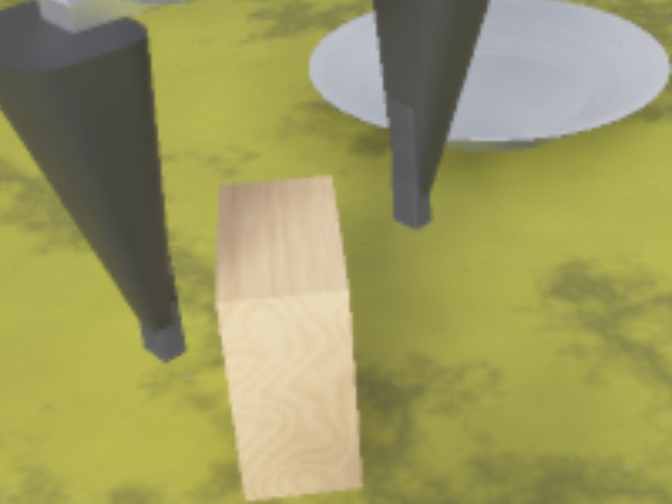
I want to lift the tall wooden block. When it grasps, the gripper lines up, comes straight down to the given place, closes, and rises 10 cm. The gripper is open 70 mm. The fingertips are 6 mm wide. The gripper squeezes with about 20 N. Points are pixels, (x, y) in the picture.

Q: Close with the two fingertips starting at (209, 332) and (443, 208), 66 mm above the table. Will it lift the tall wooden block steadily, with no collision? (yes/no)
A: no
